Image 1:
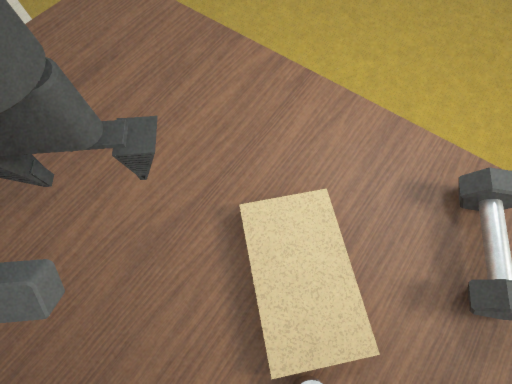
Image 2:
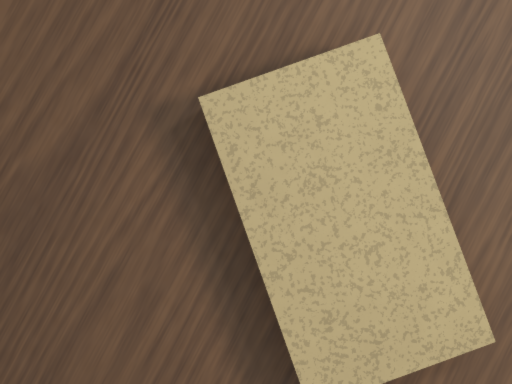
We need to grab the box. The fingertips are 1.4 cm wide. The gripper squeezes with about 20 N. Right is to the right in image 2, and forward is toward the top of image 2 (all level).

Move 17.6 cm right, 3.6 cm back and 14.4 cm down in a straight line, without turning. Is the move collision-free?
No.
